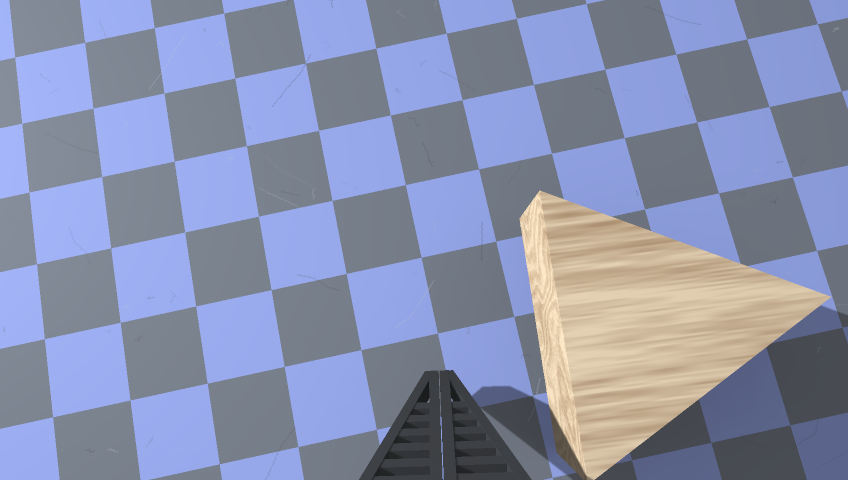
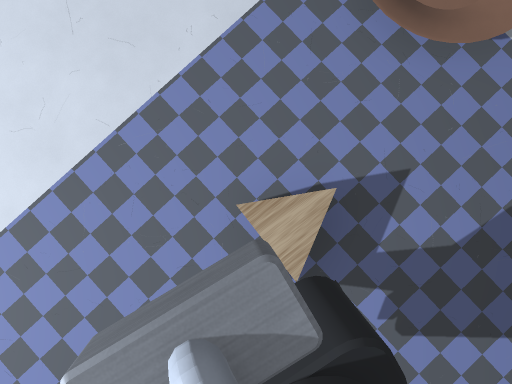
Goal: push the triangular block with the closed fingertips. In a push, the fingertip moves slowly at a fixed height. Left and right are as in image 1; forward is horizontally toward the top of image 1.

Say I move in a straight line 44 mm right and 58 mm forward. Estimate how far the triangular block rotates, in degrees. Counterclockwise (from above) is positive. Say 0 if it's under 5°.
-34

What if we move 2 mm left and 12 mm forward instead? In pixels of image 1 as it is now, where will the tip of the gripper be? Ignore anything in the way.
[431, 331]

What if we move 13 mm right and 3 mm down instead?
[487, 377]

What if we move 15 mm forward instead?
[439, 321]
